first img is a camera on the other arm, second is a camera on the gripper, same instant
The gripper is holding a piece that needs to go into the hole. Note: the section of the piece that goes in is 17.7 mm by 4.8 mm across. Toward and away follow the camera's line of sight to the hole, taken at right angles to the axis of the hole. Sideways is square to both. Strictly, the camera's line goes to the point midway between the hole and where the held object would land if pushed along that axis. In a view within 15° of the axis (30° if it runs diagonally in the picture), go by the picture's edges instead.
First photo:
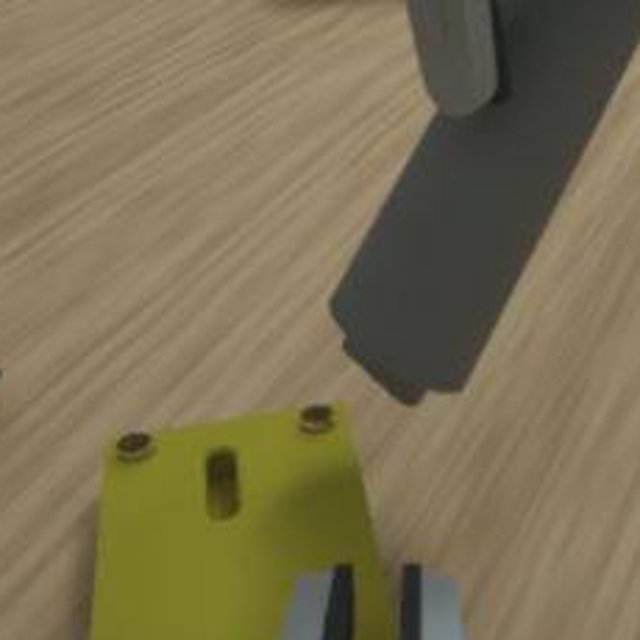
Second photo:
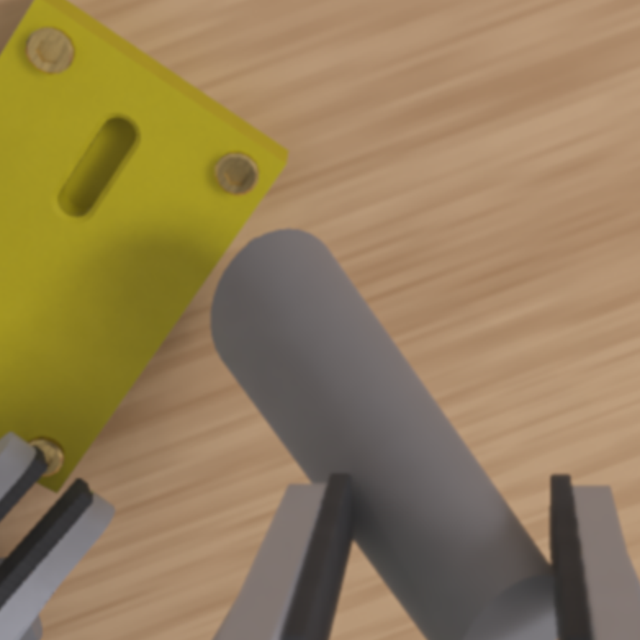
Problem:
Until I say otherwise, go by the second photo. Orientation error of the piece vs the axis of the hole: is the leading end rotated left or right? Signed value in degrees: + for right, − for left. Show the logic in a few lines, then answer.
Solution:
Leading end at (259,283)
50 mm back along its center line: (416,502)
If it were straight, that would be at (234,427)
The difference has a component of 209.9 px right
At about 8.42 px/mm, that's 209.9 / 8.42 = 24.9 mm
Its tail end leans asin(24.9 / 50) = 30° that way, so its leading end points left
Answer: -30
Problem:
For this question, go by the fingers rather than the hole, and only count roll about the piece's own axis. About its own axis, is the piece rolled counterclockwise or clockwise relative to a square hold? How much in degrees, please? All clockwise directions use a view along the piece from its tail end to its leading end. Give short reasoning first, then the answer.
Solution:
Across its leading end, its midline runs from (244,286) to (273,279)
Square in the fingers, that would run from (245,288) to (273,278)
So it's rolled about 7° clockwise
Answer: clockwise, 7 degrees
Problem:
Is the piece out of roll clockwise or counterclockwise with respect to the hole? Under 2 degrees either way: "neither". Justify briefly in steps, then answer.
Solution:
Across its leading end, its midline runs from (244,286) to (273,279)
Matched to the hole, that would run from (247,278) to (270,287)
So it's rolled about 37° counterclockwise
Answer: counterclockwise
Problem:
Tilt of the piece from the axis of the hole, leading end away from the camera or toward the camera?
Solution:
toward
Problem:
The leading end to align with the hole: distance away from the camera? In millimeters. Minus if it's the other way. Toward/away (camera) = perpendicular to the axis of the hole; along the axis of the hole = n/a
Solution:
-1.8
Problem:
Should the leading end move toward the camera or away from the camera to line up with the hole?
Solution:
toward
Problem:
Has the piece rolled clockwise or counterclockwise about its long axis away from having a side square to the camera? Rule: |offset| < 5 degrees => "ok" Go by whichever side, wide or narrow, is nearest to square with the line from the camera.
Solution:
clockwise
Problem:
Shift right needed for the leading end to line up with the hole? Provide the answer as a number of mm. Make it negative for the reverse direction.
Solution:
-28.6
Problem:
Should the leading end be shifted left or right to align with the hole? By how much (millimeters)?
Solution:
left, 28.6 mm
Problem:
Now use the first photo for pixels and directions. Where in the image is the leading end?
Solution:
(379,375)
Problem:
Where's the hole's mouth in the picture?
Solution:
(220,481)
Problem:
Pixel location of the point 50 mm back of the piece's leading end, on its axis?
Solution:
(529,95)
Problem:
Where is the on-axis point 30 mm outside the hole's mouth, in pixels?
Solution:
(185,328)
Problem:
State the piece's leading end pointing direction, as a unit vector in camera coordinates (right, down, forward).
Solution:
[-0.45, 0.76, 0.47]
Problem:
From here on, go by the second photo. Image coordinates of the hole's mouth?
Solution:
(95,169)
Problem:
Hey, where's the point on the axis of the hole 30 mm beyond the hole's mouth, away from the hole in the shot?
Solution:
(53,221)
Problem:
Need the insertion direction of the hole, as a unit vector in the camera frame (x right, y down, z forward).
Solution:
[-0.14, -0.37, 0.92]
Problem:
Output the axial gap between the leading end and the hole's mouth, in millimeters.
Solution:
14.4 mm
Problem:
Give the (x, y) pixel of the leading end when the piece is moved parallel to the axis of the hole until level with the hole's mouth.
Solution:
(264,254)
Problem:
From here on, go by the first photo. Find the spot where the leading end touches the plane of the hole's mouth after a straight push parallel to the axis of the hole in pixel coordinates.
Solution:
(386,444)
